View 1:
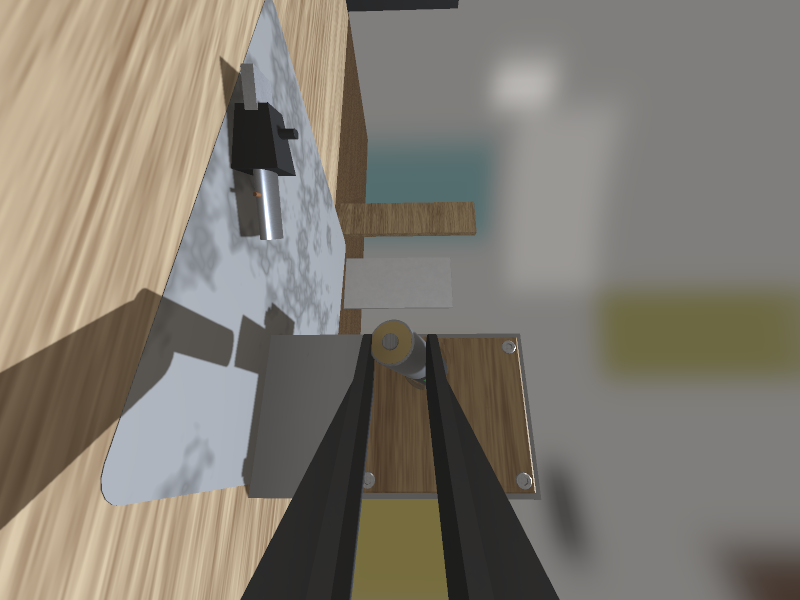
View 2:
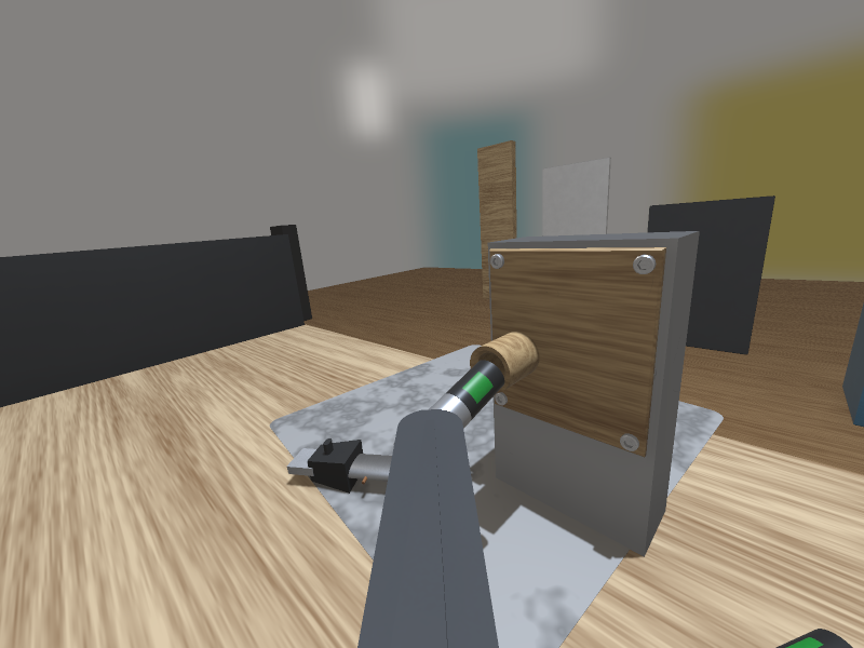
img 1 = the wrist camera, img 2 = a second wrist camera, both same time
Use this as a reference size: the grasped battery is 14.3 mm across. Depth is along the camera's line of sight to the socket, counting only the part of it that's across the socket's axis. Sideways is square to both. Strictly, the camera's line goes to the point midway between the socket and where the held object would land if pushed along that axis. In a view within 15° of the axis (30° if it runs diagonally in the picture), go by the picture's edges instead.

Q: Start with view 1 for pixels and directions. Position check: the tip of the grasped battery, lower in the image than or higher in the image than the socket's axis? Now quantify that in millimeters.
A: 5.0 mm lower

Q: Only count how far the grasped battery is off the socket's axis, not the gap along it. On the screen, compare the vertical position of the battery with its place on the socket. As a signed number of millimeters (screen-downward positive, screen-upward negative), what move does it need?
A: -5.0 mm

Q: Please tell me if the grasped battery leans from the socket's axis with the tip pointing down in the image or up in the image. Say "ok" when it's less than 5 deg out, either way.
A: ok

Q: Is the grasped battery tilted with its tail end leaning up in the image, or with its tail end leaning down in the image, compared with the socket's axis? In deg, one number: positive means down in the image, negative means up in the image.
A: -1.2

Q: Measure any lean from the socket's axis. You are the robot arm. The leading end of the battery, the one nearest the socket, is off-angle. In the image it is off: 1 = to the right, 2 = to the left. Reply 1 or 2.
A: 1

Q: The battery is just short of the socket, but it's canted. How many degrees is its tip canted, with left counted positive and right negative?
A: -17.2°

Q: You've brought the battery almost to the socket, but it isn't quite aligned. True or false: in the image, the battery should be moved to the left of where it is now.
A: True

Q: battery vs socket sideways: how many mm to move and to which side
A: 1.5 mm, left
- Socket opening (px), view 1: (426, 360)
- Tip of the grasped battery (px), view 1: (431, 369)
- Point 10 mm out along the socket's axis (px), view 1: (427, 355)
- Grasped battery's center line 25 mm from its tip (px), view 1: (414, 358)
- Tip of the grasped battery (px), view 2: (490, 373)
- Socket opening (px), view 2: (489, 369)
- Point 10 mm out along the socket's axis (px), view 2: (474, 377)
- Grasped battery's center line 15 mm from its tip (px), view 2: (469, 395)
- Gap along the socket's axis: 5.5 mm
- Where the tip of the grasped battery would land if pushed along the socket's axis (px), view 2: (498, 369)
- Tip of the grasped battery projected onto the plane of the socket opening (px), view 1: (430, 371)
